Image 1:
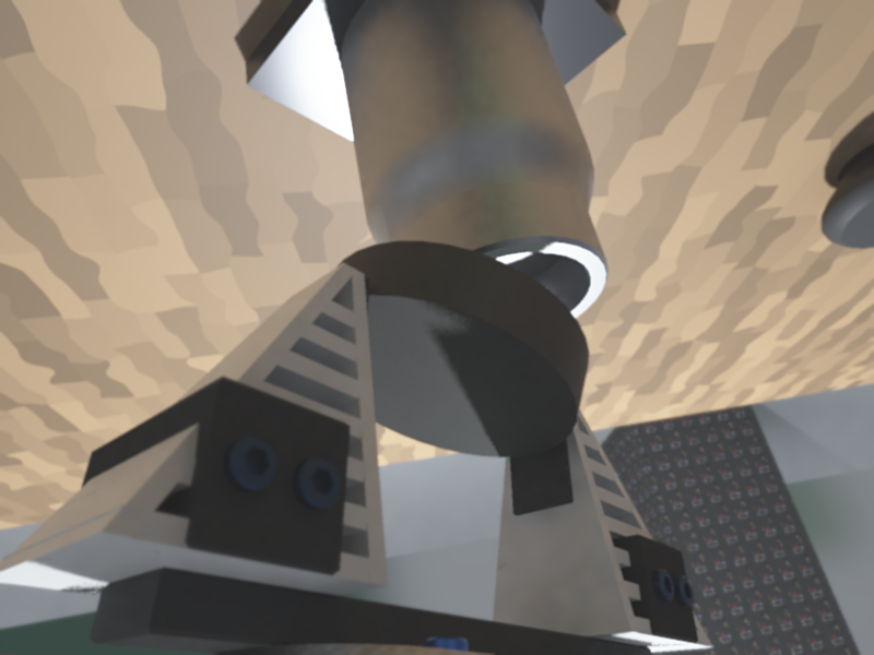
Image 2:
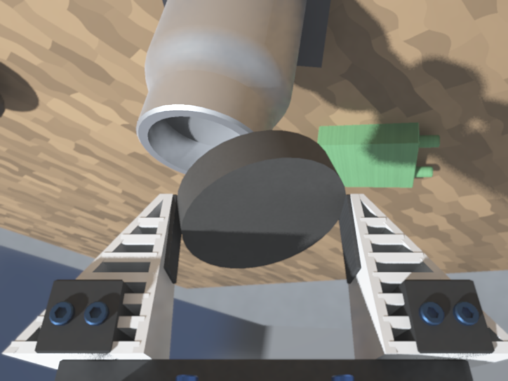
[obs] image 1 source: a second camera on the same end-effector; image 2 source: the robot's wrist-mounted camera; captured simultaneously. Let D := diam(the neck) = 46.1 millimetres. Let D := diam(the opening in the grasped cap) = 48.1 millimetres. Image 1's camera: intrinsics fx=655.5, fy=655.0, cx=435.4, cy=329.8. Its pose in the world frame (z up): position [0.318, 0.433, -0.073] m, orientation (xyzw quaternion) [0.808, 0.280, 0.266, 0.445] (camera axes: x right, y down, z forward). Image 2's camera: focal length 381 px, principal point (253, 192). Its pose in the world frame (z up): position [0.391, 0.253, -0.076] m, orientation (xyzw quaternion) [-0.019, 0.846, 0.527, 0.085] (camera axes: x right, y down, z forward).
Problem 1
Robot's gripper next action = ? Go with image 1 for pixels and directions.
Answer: Swing the grasped cap's rear end 26 degrees to the right and 12 degrees away from the viewer, pivoting on its leading end. Move the grasped cap 12.3 mm to the right and 17.7 mm away from the viewer. Then guide it straight on.
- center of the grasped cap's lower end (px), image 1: (453, 335)
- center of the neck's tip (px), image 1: (507, 302)
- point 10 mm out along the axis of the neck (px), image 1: (518, 341)
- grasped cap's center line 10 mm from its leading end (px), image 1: (438, 378)
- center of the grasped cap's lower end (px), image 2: (256, 192)
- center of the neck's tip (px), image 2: (201, 150)
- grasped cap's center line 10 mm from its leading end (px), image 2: (264, 216)
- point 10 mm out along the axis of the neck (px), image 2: (195, 175)
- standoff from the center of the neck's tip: 13.6 mm
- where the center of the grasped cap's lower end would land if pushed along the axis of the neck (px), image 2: (263, 157)
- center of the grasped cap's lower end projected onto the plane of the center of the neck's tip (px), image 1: (440, 276)

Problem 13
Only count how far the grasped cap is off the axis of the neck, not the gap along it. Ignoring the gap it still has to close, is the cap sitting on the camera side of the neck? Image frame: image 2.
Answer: Yes

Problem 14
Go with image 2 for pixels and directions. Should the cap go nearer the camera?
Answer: No
